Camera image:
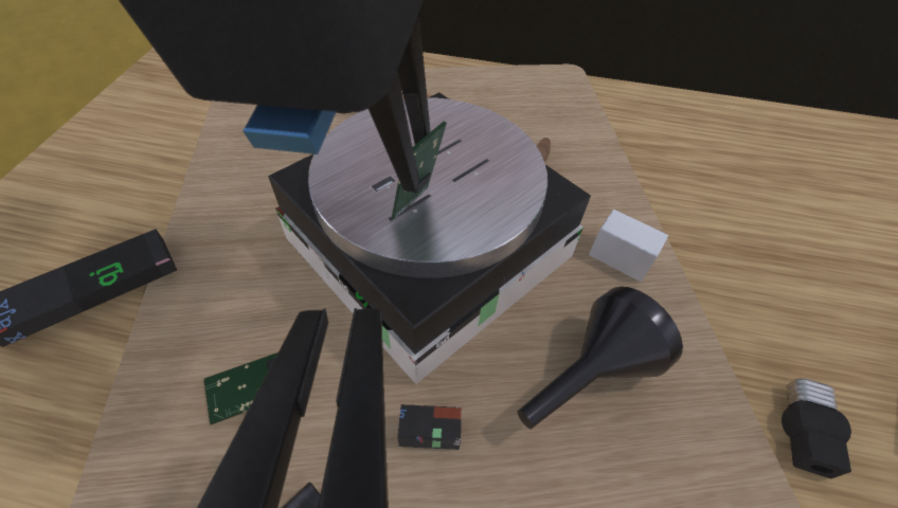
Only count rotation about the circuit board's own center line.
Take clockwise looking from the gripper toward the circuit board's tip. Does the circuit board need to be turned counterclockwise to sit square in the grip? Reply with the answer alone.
Yes
